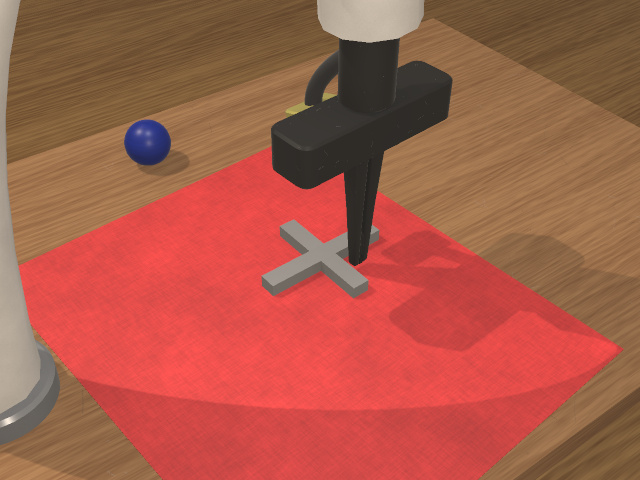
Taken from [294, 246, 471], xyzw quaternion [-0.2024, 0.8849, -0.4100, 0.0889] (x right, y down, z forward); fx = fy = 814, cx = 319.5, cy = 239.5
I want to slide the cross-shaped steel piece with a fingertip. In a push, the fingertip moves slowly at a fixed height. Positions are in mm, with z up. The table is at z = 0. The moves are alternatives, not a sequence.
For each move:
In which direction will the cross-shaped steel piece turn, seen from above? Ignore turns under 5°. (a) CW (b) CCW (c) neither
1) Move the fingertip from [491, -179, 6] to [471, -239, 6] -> b
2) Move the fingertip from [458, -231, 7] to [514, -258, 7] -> b
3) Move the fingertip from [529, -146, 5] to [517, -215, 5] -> a
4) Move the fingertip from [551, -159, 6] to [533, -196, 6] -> c
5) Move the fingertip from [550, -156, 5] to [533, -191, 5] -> c
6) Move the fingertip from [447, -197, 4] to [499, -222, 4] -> c
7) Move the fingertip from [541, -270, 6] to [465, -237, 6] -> a
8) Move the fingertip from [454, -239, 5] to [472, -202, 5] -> a
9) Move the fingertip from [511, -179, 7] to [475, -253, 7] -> b
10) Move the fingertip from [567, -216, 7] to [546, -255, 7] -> a
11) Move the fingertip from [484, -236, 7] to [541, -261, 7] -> b
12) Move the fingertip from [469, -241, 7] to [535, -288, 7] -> b
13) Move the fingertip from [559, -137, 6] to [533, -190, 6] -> c
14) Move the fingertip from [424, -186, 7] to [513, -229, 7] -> c
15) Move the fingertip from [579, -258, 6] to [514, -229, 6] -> c
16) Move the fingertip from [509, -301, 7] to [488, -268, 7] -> a
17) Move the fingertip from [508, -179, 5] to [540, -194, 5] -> a
